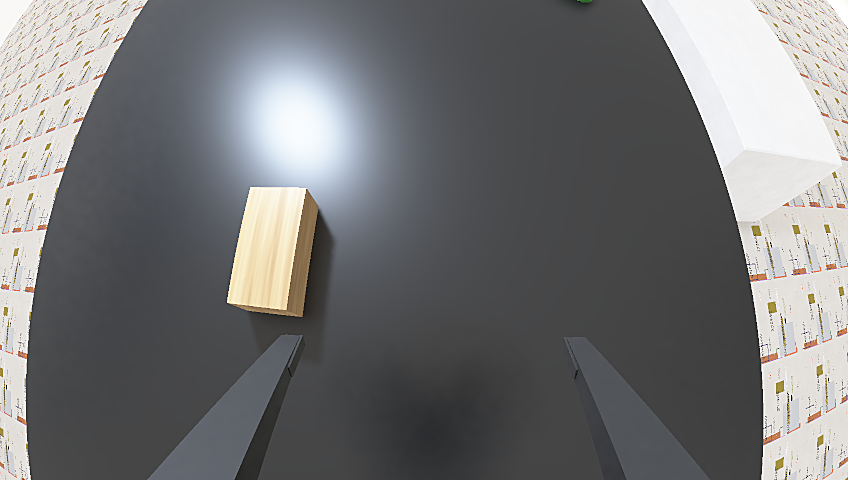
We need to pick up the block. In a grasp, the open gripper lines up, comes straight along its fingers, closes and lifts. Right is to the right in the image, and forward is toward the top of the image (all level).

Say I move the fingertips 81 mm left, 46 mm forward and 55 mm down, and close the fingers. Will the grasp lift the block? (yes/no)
yes

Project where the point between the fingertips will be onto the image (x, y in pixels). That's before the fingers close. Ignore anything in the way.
[270, 253]

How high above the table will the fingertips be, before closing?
19 mm

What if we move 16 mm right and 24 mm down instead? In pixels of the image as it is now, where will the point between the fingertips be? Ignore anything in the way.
[476, 347]

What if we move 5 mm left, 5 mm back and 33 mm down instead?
[419, 363]
